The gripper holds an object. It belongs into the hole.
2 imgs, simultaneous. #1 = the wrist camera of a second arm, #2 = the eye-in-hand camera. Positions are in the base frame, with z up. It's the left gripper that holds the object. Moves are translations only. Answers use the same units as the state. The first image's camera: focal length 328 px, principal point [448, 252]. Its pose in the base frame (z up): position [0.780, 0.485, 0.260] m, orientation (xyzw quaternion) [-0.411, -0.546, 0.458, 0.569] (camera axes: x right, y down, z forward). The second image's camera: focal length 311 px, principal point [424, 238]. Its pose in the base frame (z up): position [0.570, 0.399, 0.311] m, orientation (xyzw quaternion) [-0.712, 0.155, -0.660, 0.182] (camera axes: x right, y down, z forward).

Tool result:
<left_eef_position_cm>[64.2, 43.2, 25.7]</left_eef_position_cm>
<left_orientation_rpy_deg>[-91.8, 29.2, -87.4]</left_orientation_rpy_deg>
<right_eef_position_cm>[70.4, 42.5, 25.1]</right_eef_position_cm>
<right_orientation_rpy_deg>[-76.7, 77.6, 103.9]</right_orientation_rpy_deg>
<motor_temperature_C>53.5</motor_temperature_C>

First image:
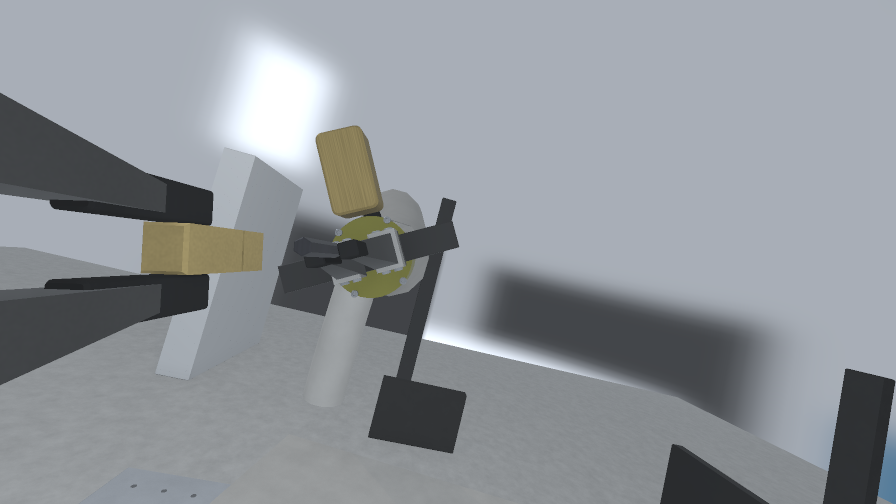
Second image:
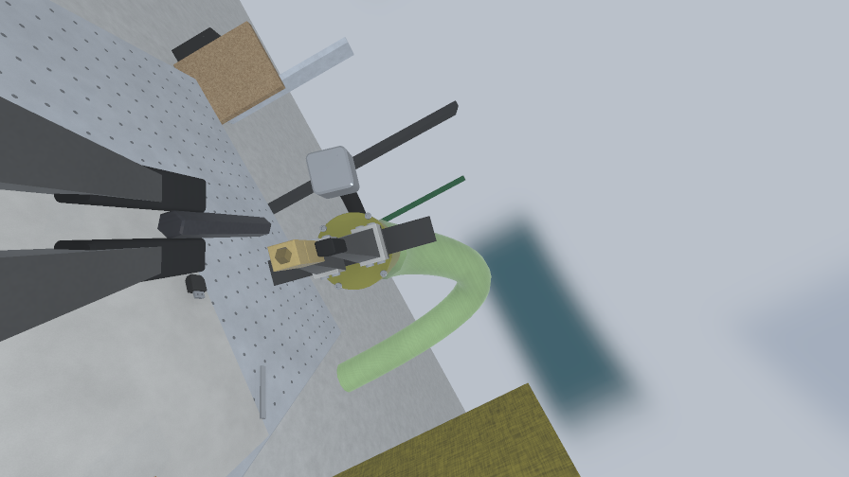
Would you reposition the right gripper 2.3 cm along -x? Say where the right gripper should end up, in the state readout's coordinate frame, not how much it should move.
[68.1, 42.5, 25.1]
